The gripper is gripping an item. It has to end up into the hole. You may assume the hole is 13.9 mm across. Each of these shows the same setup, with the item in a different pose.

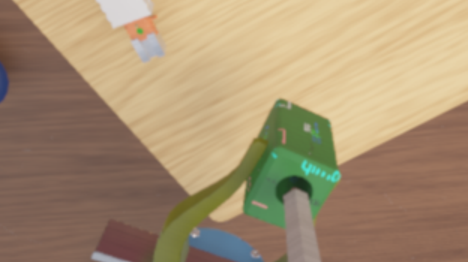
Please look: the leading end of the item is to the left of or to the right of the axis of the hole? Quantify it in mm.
0.1 mm right

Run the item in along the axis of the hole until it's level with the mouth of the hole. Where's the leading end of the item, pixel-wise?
(294, 187)

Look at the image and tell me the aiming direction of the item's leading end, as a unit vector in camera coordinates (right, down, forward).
[-0.11, -0.27, 0.96]

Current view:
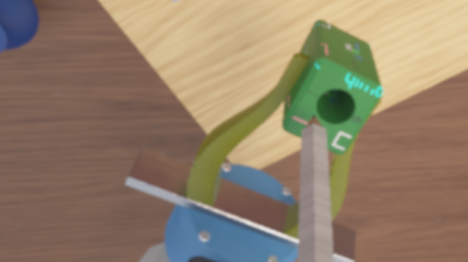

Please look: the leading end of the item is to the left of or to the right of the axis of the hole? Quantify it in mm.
7.8 mm left

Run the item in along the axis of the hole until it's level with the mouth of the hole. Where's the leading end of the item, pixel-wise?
(313, 108)

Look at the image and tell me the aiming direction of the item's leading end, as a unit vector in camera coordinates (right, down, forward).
[-0.03, -0.53, 0.85]

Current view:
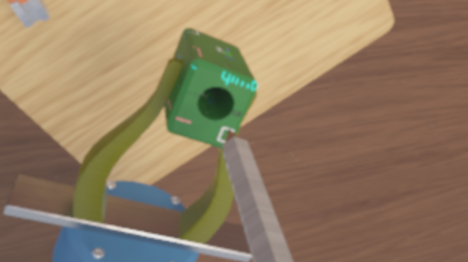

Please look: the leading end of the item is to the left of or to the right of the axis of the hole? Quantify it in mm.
1.5 mm right

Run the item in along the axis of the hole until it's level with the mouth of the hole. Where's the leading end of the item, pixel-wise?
(219, 100)

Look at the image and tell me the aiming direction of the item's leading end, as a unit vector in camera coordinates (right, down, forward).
[-0.30, -0.48, 0.83]

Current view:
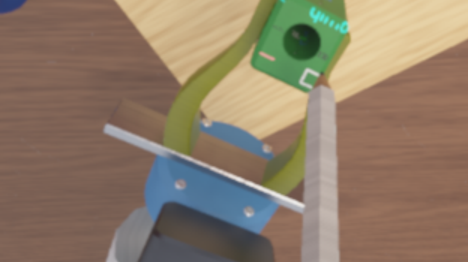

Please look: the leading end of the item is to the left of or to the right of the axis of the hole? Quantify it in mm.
7.4 mm right

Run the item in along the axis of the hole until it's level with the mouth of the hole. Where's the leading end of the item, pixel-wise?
(322, 49)

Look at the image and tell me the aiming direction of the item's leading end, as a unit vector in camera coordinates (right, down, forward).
[-0.01, -0.67, 0.75]

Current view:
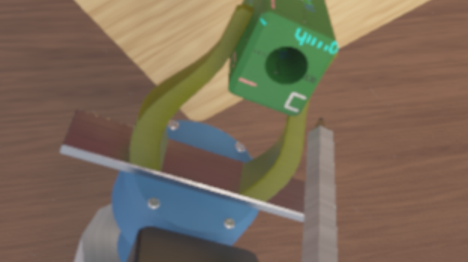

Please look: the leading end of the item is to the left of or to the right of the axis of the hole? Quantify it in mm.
8.6 mm right

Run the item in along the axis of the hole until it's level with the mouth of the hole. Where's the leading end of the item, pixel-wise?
(320, 117)

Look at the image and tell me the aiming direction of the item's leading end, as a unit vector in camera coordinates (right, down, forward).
[-0.01, -0.52, 0.85]

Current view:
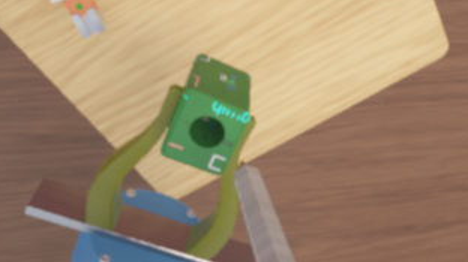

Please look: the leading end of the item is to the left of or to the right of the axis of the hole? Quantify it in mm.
13.7 mm right

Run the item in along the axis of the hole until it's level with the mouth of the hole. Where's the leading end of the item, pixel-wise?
(243, 129)

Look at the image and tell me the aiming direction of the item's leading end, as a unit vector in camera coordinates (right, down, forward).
[-0.27, -0.37, 0.89]

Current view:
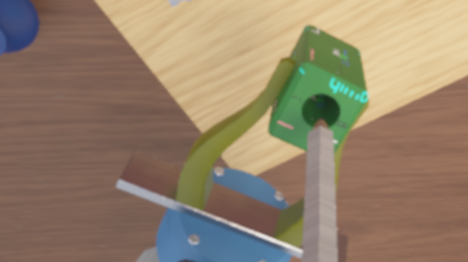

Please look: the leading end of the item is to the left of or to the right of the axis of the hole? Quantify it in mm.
0.0 mm

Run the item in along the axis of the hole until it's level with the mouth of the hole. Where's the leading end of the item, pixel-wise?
(321, 111)

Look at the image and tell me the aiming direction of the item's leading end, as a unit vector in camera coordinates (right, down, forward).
[-0.01, -0.52, 0.85]

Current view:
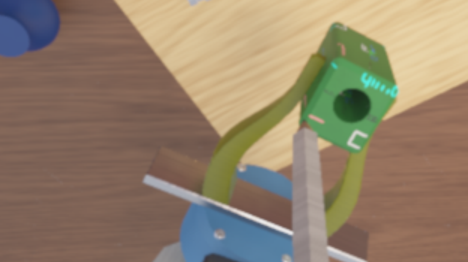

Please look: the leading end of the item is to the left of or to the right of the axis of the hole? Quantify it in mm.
16.9 mm left

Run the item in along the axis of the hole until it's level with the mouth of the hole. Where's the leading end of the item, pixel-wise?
(305, 108)

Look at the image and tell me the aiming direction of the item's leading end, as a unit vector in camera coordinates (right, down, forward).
[-0.06, -0.51, 0.86]
